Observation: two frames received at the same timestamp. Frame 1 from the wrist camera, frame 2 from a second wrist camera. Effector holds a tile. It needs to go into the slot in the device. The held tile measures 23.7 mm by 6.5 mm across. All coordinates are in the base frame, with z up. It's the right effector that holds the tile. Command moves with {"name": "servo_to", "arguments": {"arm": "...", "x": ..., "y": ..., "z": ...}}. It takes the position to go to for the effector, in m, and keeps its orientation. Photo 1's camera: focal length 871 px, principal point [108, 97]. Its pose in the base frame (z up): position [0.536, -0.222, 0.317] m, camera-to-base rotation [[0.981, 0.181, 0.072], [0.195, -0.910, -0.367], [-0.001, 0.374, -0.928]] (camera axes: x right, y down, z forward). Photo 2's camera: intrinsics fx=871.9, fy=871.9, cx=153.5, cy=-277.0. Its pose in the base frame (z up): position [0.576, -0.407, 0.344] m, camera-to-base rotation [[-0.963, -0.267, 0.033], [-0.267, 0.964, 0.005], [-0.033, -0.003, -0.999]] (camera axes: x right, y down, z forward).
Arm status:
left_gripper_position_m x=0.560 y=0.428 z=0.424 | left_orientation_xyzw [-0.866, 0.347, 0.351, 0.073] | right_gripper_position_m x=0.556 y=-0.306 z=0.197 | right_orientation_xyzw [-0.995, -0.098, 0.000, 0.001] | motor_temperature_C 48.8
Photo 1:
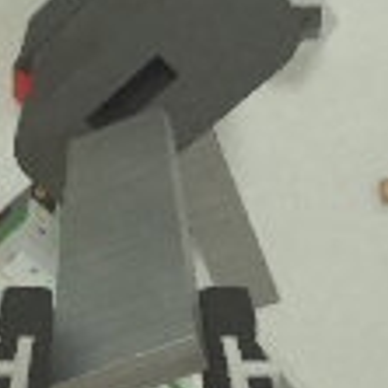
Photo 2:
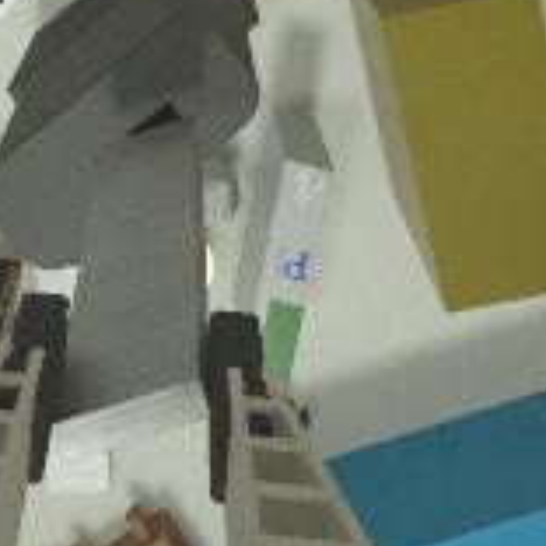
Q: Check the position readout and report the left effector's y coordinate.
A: 0.428 m

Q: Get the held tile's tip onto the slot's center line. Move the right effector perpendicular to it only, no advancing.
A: {"name": "servo_to", "arguments": {"arm": "right", "x": 0.558, "y": -0.300, "z": 0.197}}

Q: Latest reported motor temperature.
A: 48.8 C
